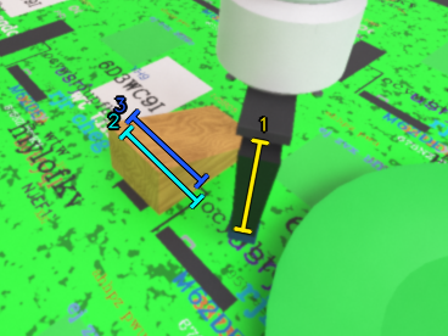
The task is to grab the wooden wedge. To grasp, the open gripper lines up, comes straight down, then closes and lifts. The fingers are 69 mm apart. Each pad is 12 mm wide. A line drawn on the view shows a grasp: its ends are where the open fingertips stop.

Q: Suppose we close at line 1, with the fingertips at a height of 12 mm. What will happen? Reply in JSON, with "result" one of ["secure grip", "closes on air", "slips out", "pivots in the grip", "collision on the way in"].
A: {"result": "closes on air"}
